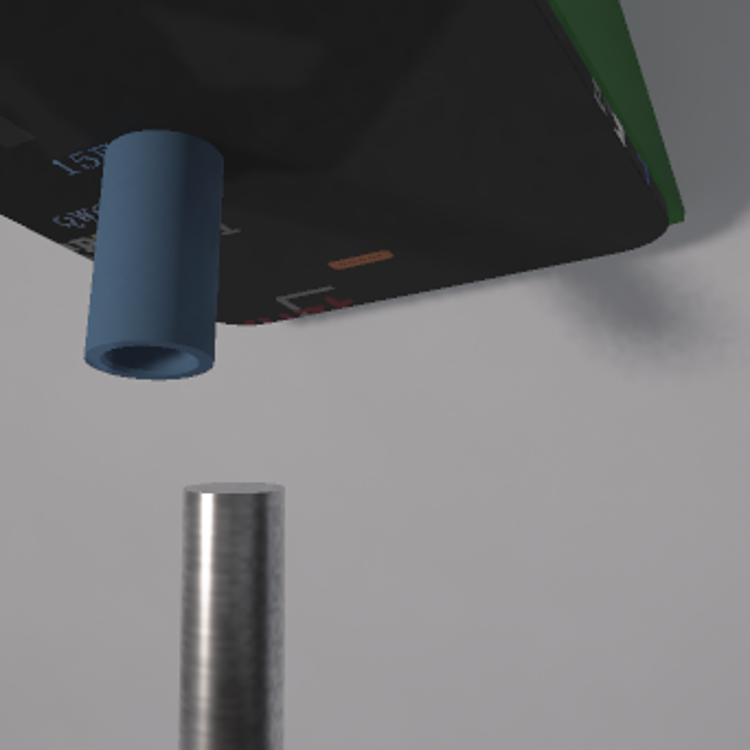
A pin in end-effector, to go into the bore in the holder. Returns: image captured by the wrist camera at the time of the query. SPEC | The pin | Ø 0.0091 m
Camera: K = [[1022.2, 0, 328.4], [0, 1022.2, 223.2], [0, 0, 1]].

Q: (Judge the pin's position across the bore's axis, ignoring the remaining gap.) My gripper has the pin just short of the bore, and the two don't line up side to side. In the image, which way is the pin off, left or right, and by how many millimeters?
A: Right, 9 mm

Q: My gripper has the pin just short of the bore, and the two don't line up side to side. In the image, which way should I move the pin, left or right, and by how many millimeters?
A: Left, 9 mm

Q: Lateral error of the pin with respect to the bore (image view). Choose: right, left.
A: Right

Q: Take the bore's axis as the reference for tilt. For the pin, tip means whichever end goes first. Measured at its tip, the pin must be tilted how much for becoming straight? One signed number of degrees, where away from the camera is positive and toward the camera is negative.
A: +17°

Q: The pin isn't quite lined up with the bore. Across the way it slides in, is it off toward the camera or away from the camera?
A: toward

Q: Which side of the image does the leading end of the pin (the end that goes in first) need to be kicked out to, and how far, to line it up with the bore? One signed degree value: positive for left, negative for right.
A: -2°
